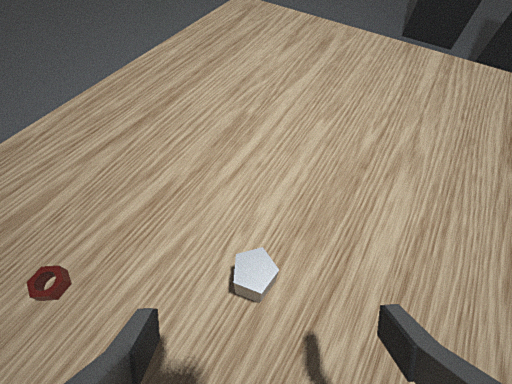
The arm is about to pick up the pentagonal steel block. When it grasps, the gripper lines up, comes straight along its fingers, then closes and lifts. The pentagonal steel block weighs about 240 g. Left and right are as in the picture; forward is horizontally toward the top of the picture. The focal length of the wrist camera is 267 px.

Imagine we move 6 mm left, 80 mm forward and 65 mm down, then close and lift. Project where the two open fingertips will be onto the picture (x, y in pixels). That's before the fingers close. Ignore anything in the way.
[193, 229] and [316, 228]

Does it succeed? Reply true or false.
false

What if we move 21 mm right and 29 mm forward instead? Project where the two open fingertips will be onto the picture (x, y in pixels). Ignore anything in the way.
[209, 263] and [402, 260]

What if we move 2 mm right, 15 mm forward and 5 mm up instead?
[167, 287] and [378, 284]

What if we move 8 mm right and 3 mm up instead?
[174, 322] and [396, 318]
